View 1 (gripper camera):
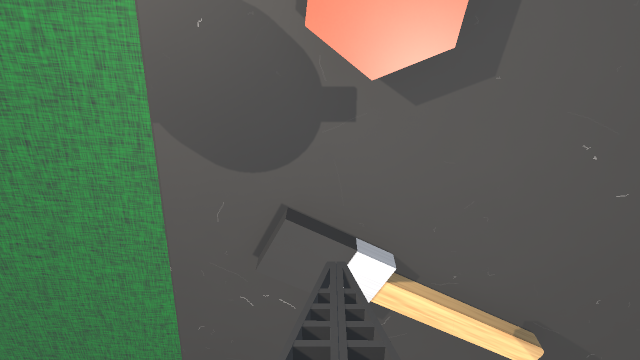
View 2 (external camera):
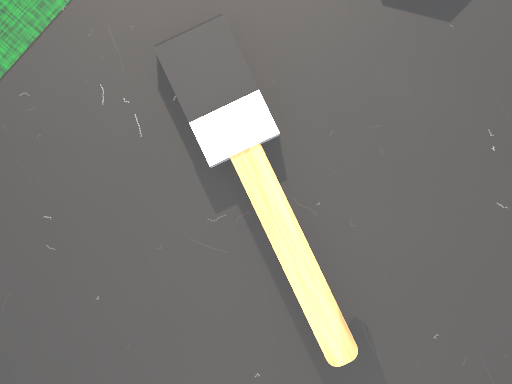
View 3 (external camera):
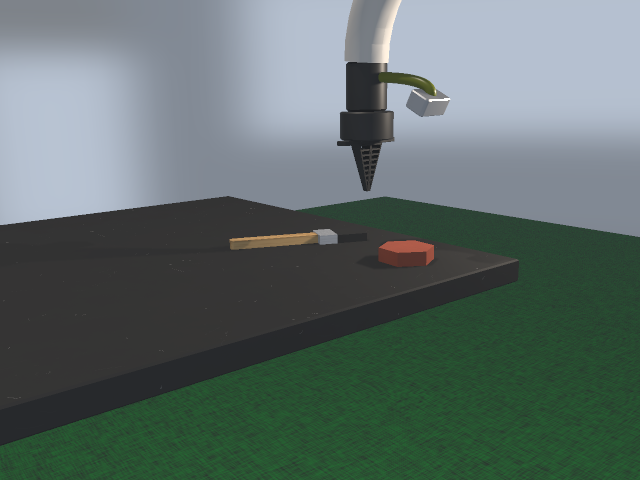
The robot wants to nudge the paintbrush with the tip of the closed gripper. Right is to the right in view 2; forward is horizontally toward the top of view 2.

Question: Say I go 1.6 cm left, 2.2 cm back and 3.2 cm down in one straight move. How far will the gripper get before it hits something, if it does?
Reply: All the way
